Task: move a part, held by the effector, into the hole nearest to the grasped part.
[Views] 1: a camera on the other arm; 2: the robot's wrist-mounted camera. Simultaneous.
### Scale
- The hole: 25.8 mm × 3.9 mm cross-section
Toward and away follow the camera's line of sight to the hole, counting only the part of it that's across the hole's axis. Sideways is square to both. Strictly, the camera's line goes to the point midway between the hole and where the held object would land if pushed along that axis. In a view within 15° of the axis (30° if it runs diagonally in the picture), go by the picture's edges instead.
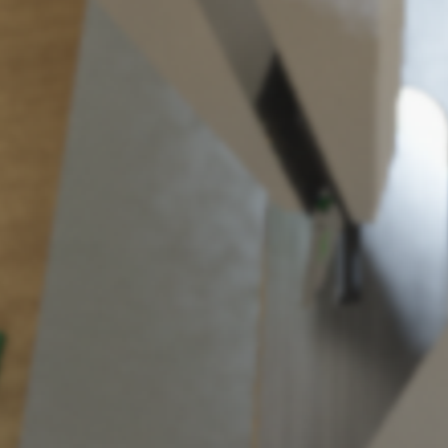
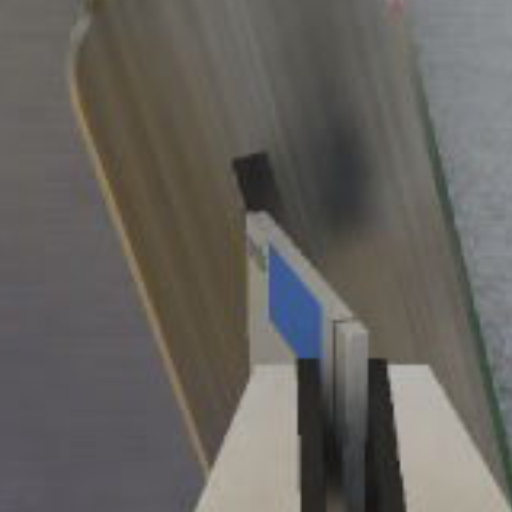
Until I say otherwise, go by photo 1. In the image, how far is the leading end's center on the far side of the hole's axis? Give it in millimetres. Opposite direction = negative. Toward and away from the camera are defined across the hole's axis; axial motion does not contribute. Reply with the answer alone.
-2.3

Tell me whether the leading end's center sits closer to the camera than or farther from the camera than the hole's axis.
Closer

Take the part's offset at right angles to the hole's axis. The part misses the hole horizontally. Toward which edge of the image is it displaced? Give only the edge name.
left

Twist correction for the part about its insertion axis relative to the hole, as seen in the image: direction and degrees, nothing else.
counterclockwise 15°

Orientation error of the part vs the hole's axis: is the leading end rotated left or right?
Left

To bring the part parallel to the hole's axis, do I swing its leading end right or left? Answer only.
Right
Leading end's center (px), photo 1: (325, 252)
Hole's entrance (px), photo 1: (350, 240)
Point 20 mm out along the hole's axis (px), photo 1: (325, 183)
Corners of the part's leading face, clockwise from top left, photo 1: (339, 198), (350, 201), (311, 310), (299, 307)
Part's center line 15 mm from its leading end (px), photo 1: (333, 210)
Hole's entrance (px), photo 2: (280, 262)
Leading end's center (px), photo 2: (257, 315)
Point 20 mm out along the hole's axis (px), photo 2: (281, 357)
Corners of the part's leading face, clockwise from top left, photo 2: (246, 212), (265, 210), (267, 410), (249, 413)
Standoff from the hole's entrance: 3.2 mm
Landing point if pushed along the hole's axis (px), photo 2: (257, 301)
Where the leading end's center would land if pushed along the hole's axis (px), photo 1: (329, 261)
